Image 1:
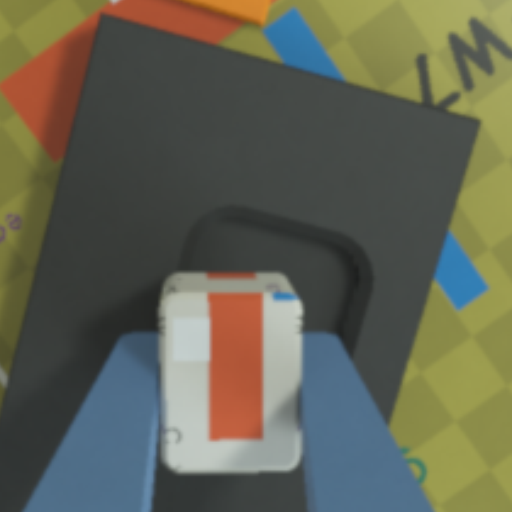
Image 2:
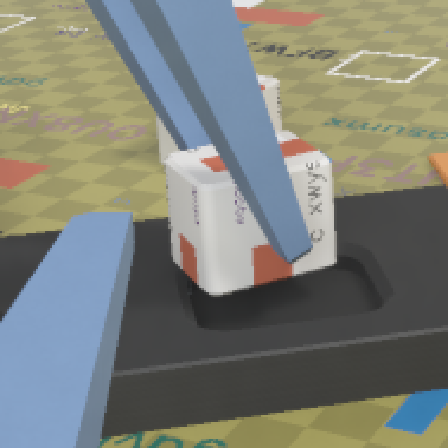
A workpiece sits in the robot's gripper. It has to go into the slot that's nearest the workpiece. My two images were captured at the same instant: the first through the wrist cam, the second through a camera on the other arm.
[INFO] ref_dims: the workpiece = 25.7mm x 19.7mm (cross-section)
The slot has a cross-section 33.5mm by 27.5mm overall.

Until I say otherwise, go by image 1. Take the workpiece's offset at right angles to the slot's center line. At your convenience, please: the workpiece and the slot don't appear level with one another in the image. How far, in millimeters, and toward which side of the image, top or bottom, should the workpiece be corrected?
Toward the top, 2.9 mm
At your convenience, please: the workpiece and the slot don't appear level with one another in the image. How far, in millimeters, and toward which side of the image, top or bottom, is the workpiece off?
Toward the bottom, 2.9 mm
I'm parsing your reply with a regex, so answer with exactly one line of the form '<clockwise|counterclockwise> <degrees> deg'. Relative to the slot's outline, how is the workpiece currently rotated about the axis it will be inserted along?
counterclockwise 15 deg
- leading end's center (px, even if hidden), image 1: (226, 351)
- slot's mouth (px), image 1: (260, 330)
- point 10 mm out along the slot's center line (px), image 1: (265, 343)
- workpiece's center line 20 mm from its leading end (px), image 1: (230, 382)
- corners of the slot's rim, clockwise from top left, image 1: (206, 208), (370, 253), (313, 447), (152, 406)
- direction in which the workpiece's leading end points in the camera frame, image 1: [-0.03, -0.14, 0.99]
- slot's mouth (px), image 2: (282, 283)
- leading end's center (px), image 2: (254, 263)
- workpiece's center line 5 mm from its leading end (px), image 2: (252, 238)
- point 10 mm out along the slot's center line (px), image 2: (279, 233)
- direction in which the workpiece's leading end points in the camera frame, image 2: [0.04, 0.94, 0.33]
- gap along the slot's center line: 2.5 mm
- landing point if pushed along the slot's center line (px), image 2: (254, 275)
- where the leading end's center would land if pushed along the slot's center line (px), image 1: (226, 348)
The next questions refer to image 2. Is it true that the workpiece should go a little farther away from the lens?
No
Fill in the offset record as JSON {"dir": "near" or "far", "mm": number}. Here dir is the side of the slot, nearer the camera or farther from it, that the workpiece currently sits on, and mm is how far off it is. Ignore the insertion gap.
{"dir": "far", "mm": 4.0}
